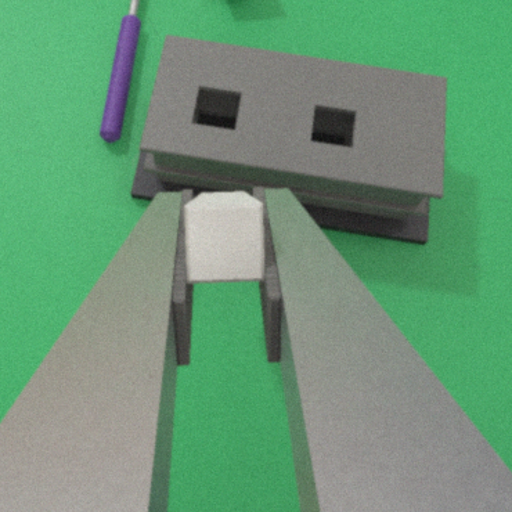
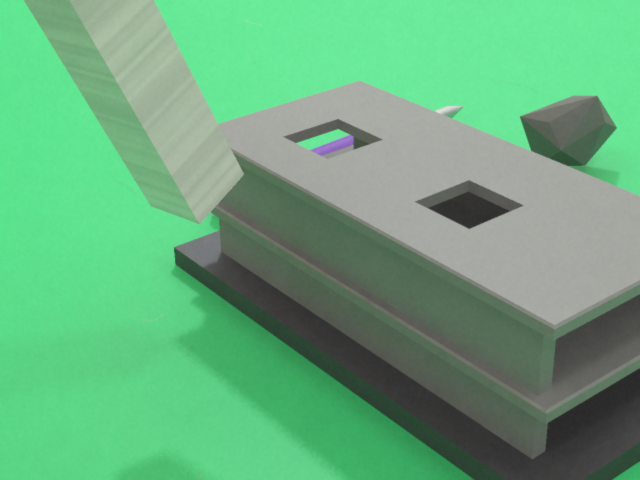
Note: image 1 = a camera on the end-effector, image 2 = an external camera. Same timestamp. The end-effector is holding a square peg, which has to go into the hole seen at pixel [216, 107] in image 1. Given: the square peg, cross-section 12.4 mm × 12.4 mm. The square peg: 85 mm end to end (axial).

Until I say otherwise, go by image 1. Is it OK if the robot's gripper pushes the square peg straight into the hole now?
Not yet. Swing the square peg's tail end 24° to the far side, pivoting on its lower end. Turn it 11° clockwise, as seen from its tail end. Shift the square peg 4.0 mm left and 37.2 mm to the far side. Then push it straight in.
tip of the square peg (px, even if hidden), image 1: (223, 213)
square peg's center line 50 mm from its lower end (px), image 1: (224, 226)
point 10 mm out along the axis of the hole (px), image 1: (217, 90)
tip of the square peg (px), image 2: (198, 192)
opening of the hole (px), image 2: (332, 138)
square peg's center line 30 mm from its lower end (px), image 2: (123, 60)
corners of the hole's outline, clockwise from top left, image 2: (283, 136), (338, 118), (383, 139), (327, 158)
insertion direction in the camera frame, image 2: [0.02, 0.88, 0.48]
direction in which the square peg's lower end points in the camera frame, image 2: [0.31, 0.66, 0.68]
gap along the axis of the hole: 2.7 mm
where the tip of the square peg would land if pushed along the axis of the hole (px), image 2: (199, 206)
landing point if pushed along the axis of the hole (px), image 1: (223, 216)
